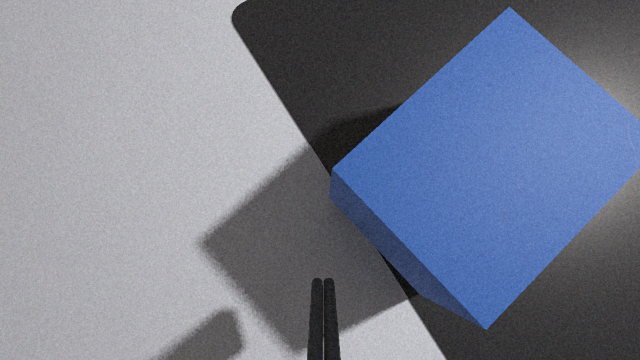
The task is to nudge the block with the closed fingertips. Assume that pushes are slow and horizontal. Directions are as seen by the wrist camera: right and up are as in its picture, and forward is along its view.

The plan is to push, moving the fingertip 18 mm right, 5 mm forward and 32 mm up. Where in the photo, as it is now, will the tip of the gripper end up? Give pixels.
(377, 200)

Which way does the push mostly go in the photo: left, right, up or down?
up

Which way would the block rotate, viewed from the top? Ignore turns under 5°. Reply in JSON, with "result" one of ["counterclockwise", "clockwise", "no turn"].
{"result": "clockwise"}

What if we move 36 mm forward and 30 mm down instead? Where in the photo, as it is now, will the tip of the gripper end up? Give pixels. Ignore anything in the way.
(322, 346)
